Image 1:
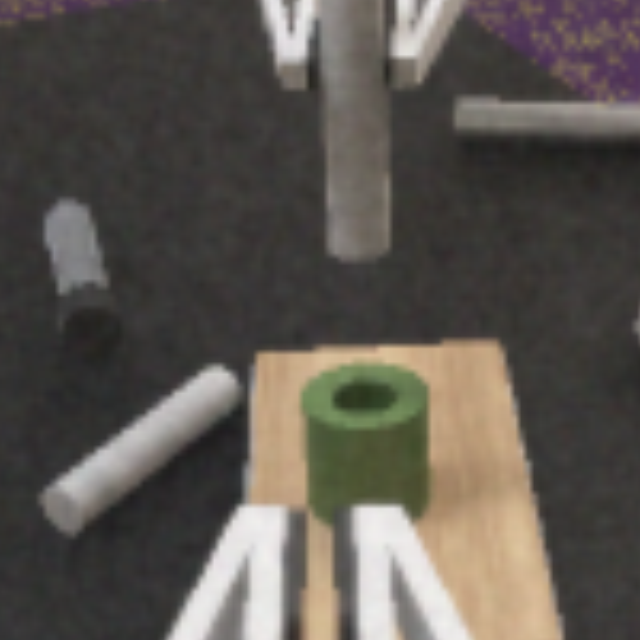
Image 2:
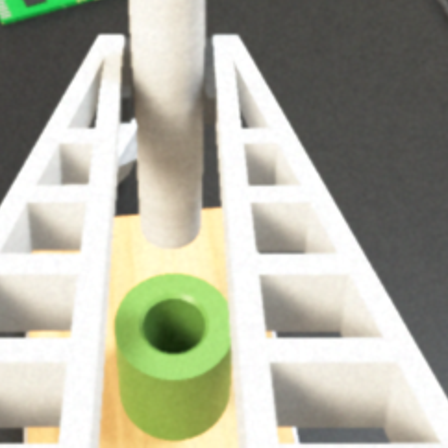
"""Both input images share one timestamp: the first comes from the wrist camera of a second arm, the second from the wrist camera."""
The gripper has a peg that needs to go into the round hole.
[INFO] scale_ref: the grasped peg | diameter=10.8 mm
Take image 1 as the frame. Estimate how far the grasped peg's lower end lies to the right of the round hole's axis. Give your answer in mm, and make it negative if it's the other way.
0.3
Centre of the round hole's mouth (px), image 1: (365, 394)
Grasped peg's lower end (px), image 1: (360, 246)
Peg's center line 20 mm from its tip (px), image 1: (356, 141)
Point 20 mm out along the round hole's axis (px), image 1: (361, 299)
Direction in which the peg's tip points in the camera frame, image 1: [0.05, 0.84, 0.54]
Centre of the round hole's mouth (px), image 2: (174, 323)
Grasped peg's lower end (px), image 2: (171, 224)
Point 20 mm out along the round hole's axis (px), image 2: (173, 261)
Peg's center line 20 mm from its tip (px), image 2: (169, 147)
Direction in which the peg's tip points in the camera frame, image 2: [0.01, 0.78, 0.62]
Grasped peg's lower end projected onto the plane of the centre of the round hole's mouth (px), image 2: (172, 322)
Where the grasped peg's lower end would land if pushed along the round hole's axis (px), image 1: (366, 394)
